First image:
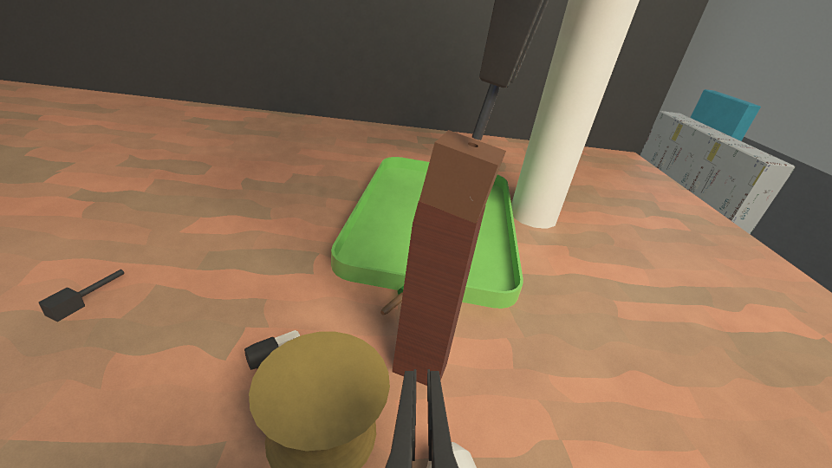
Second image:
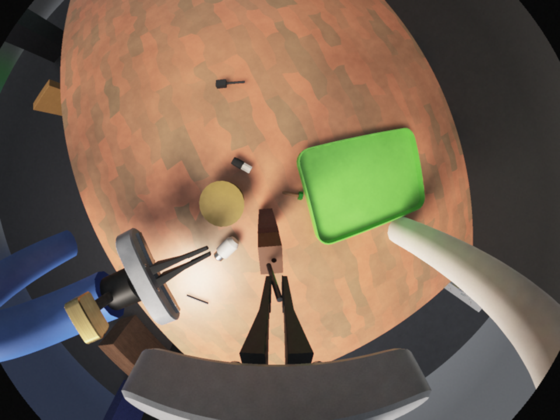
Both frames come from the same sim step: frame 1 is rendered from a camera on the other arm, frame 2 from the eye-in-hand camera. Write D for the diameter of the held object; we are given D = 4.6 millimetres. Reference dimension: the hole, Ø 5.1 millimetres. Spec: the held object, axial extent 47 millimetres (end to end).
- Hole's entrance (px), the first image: (473, 144)
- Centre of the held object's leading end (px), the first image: (476, 138)
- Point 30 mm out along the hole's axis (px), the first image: (494, 80)
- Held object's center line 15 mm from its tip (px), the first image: (488, 105)
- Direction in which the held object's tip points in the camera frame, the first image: [-0.27, 0.86, 0.44]
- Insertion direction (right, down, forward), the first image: [-0.23, 0.81, 0.54]
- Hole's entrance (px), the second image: (274, 260)
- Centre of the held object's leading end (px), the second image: (268, 265)
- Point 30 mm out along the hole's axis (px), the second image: (276, 279)
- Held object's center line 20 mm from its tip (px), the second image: (272, 277)
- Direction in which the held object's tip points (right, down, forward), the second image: [-0.20, -0.27, 0.94]
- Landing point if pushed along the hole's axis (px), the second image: (268, 262)
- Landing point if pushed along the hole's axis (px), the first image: (473, 149)

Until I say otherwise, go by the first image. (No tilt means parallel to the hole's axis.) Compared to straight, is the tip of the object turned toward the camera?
Yes

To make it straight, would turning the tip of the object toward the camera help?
No

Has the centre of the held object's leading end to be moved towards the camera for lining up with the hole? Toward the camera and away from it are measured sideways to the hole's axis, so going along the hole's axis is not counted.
No

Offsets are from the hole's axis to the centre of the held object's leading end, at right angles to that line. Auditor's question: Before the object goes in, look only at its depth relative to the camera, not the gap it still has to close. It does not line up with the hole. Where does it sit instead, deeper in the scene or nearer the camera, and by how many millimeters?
Nearer the camera, 5.5 mm

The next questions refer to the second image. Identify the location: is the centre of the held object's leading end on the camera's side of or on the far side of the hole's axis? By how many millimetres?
Far side, 1.1 mm

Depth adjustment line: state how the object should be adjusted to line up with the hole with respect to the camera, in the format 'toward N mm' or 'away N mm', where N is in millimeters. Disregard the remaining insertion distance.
toward 1.1 mm
